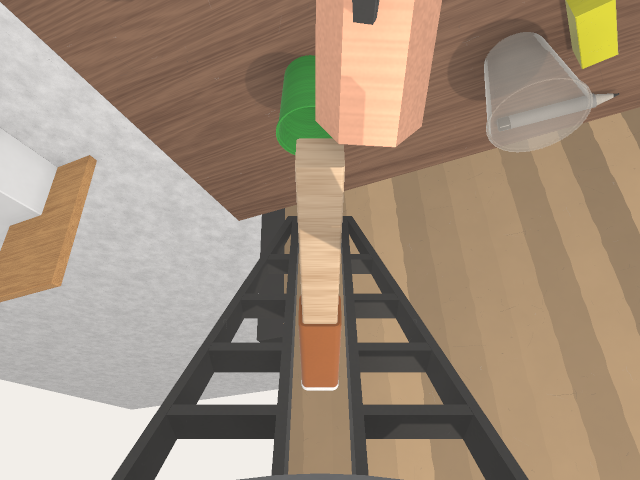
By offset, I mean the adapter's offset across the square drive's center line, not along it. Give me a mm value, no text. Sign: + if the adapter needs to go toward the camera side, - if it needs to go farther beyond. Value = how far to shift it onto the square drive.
8.5

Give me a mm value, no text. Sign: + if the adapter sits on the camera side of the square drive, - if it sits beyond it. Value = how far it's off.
-8.5

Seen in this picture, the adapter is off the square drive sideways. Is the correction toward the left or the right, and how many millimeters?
Toward the left, 12.3 mm

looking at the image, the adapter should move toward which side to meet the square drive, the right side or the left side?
the left side

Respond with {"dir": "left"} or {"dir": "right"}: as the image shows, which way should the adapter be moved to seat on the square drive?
{"dir": "left"}

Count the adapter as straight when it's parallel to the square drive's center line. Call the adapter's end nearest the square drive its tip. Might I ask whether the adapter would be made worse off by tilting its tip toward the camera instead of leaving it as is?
Yes

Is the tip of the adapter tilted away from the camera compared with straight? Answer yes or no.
no

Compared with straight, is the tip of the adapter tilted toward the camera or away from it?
The tip is tilted 7° toward the camera.

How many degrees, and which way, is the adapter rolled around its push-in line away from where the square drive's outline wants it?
6° clockwise.

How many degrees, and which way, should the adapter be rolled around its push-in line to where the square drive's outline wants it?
6° counterclockwise.
